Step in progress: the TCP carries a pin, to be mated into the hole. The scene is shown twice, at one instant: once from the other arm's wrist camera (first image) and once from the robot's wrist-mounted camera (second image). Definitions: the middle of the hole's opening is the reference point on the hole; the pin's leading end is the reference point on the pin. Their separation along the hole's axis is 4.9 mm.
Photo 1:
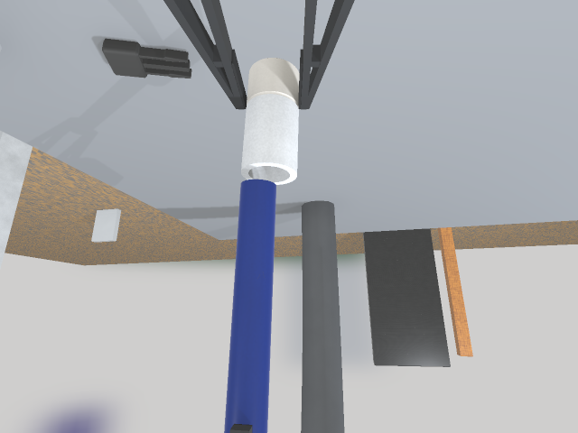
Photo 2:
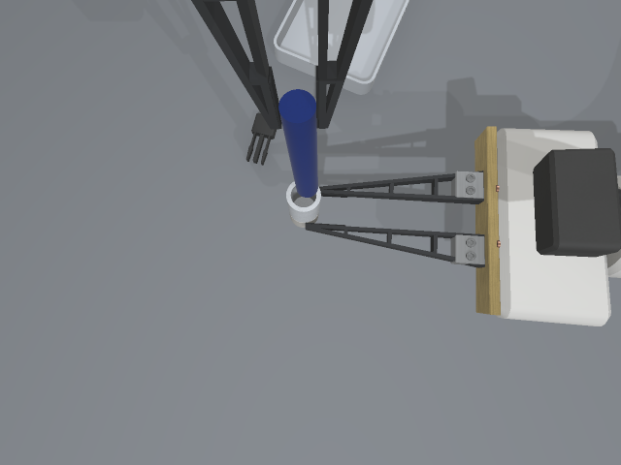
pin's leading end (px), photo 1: (258, 185)
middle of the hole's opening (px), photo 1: (269, 174)
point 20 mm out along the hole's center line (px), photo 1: (266, 229)
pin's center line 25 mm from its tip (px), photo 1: (255, 257)
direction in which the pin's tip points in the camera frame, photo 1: [0.02, -0.97, 0.25]
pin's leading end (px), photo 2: (307, 187)
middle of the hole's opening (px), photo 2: (303, 195)
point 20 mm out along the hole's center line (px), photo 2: (303, 183)
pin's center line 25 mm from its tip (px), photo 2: (305, 170)
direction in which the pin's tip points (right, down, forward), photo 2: [0.02, 0.21, 0.98]
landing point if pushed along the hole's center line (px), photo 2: (307, 189)
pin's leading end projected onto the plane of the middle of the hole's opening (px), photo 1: (259, 172)

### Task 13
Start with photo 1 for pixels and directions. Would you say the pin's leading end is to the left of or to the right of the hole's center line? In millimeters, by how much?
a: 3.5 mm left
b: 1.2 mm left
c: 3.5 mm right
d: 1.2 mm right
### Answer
a

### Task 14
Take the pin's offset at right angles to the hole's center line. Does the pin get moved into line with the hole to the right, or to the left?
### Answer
right

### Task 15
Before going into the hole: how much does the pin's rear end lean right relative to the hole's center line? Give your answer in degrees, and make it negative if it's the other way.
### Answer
1

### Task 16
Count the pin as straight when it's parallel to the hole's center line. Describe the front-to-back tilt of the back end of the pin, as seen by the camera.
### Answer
Leaning away from the camera

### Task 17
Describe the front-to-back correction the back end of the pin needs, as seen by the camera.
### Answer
Leaning toward the camera

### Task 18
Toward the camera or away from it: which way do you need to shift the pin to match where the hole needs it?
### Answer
Away

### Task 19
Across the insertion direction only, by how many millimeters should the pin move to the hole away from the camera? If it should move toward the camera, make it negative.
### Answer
+1.4 mm
